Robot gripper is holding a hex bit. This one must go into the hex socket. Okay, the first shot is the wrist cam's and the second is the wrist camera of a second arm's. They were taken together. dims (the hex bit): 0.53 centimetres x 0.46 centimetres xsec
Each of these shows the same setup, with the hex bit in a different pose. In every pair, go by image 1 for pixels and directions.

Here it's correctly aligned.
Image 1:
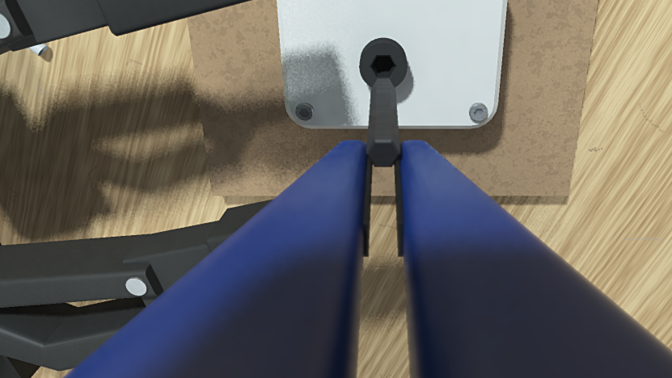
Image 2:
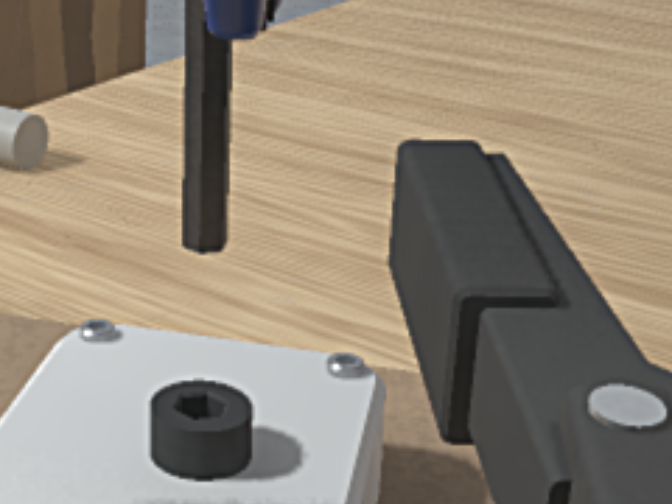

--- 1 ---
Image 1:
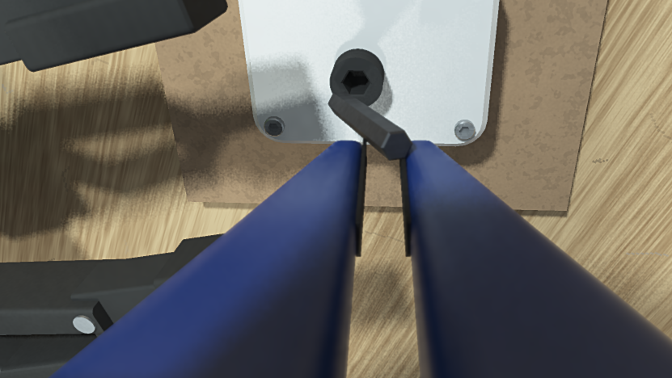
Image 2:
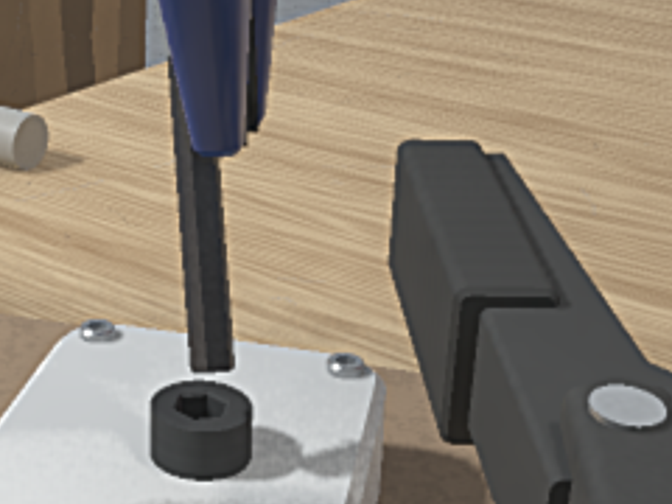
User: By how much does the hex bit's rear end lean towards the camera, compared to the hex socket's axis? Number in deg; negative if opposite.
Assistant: 16.9

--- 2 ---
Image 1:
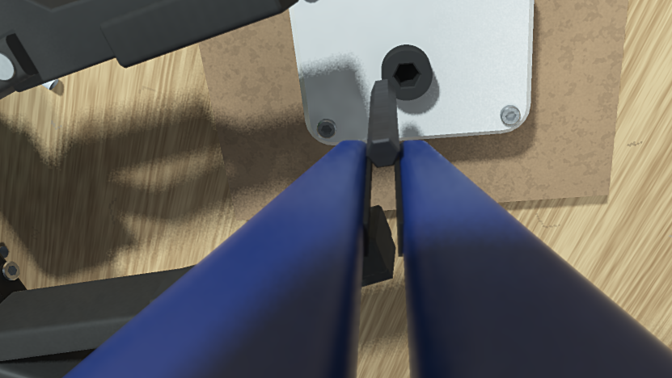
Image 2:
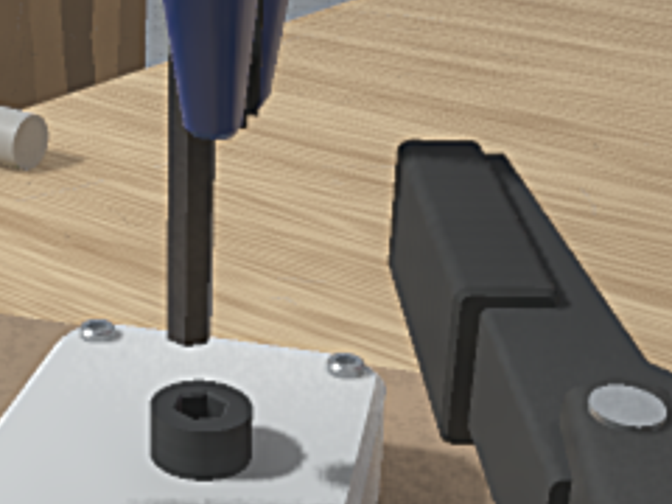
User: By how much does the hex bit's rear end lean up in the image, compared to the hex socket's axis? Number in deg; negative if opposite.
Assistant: 0.1

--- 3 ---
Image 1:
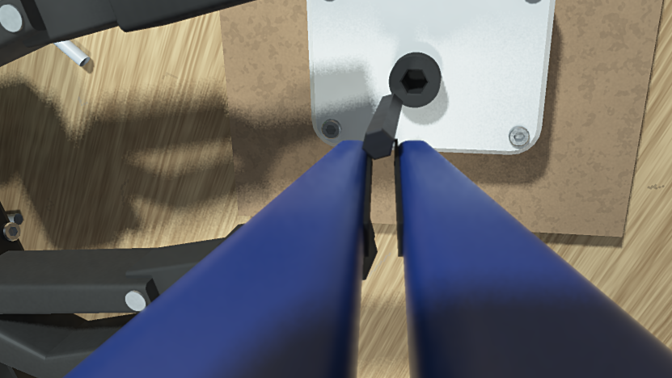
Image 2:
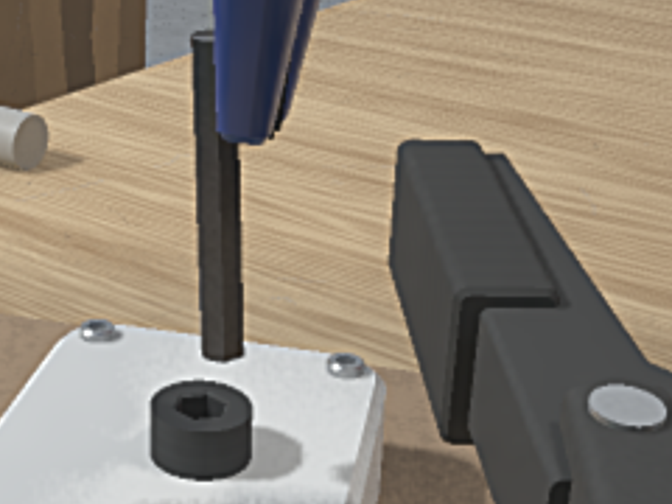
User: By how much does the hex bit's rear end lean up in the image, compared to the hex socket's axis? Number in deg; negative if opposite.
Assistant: 3.4

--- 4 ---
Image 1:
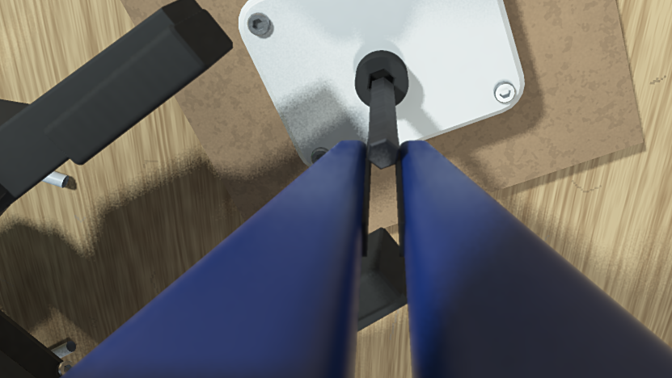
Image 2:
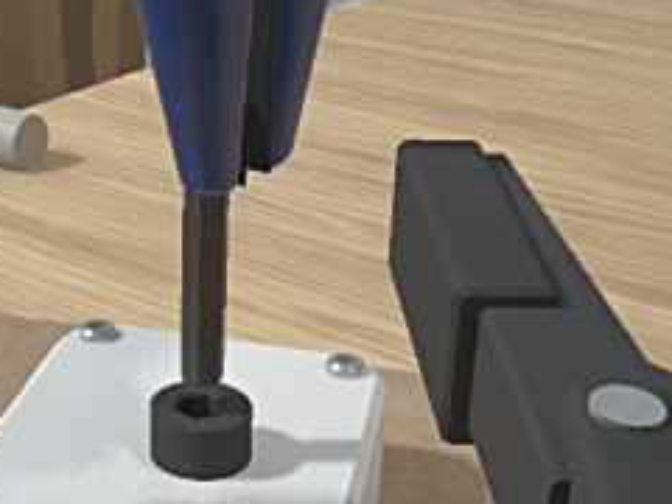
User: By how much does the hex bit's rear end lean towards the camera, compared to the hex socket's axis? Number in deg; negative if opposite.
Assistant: 0.1
